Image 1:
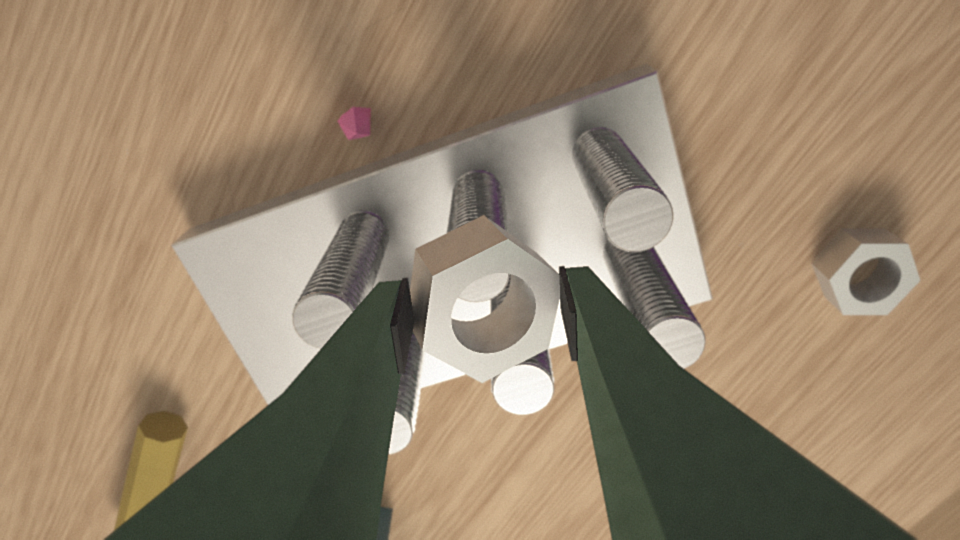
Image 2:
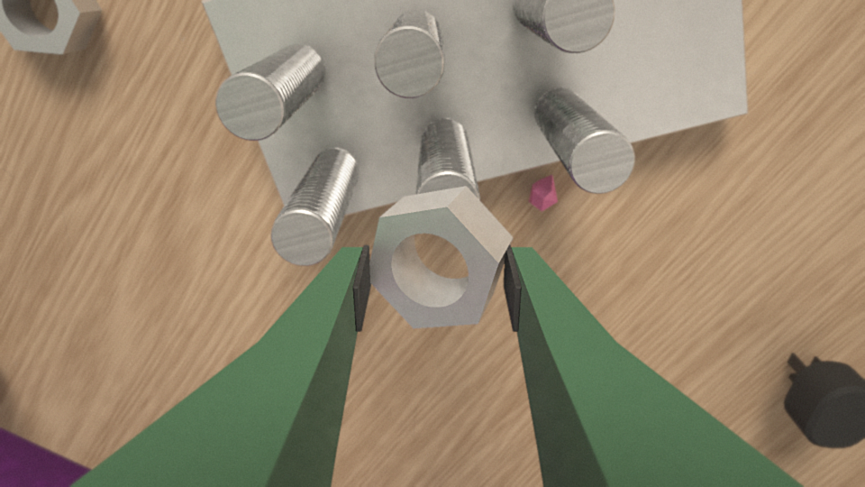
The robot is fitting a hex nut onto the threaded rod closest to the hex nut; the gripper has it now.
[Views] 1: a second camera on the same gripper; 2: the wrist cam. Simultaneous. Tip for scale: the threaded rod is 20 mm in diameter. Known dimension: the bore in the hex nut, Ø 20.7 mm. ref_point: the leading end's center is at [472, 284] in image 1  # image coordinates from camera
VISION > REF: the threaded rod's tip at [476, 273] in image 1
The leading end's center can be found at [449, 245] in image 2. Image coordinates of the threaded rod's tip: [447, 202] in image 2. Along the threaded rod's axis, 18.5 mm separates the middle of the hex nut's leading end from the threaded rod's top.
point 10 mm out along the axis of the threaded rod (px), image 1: [475, 288]
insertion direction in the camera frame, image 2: [0.00, -0.42, 0.91]
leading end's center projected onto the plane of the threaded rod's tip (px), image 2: [448, 219]
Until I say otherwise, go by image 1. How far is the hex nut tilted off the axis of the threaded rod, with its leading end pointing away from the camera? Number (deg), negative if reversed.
1
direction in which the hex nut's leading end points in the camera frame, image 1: [-0.32, -0.39, 0.87]
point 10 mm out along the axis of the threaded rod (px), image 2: [448, 215]
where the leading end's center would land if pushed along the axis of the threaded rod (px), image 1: [473, 255]
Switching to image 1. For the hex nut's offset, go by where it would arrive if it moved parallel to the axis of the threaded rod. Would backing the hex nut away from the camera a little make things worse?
No
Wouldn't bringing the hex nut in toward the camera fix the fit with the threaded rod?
No
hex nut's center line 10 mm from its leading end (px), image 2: [438, 259]
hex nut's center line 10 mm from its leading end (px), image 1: [484, 301]
